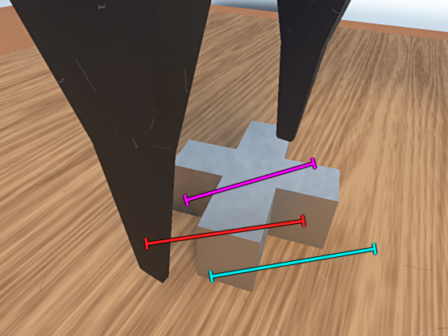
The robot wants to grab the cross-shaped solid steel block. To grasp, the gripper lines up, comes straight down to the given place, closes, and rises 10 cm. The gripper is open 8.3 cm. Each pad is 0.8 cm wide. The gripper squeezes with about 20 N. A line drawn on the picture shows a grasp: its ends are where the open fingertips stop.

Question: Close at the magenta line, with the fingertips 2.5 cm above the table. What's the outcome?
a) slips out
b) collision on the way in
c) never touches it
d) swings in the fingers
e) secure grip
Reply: e
